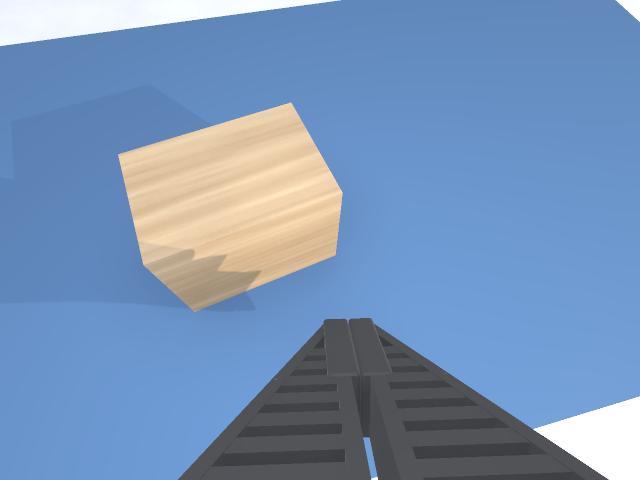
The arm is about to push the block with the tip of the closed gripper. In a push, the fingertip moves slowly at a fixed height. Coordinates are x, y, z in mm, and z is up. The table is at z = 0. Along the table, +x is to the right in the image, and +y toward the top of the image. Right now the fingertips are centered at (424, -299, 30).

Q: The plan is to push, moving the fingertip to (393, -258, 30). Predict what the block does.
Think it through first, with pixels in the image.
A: The push goes from (347, 344) to (256, 223).
In the image, it goes mostly up.
The center of mass is at (240, 211). Projected to the push's height, it's at (237, 201).
The push's line passes through the center of mass.
Pushing up, through the center of mass, slides it with almost no turn.
Answer: It slides along with almost no turn.

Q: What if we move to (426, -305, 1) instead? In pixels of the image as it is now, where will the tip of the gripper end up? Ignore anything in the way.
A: (347, 375)

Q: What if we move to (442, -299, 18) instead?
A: (400, 351)
